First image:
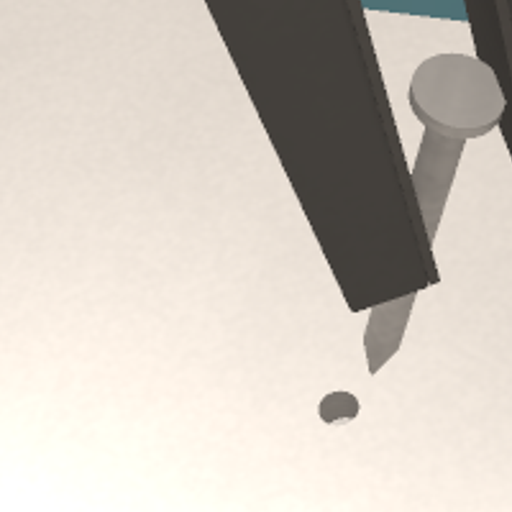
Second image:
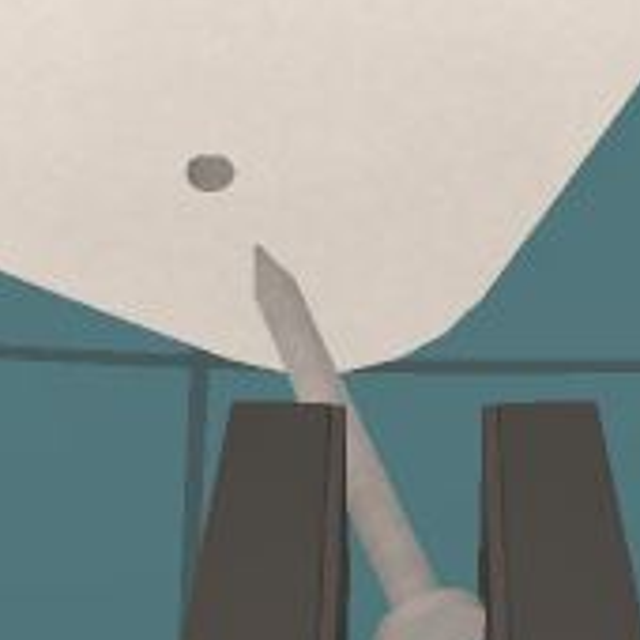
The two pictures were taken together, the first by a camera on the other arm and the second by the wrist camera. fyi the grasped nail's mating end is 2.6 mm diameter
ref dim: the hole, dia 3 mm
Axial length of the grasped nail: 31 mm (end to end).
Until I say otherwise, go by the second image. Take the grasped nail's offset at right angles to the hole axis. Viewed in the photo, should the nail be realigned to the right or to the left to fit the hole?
Left
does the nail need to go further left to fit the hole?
yes
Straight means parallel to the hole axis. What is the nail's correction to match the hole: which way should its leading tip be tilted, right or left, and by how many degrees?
Right, 14.9 degrees
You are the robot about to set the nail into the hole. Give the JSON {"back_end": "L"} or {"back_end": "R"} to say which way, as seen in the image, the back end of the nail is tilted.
{"back_end": "R"}
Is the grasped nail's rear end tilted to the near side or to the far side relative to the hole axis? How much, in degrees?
far side, 4.2 degrees
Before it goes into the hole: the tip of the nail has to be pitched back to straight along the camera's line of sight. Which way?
Away from the lens
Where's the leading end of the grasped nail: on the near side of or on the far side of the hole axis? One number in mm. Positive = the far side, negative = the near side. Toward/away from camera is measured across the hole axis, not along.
1.5
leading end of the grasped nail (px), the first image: [372, 372]
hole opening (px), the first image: [338, 408]
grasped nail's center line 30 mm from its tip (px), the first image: [455, 100]
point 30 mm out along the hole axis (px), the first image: [284, 146]
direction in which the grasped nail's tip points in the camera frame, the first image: [-0.19, 0.50, 0.84]
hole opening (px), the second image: [210, 173]
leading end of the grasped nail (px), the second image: [256, 247]
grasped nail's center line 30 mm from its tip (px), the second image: [429, 626]
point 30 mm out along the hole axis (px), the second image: [214, 521]
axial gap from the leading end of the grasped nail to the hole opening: 5.6 mm
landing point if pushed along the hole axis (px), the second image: [254, 191]
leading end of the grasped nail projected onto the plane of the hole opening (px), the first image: [379, 415]
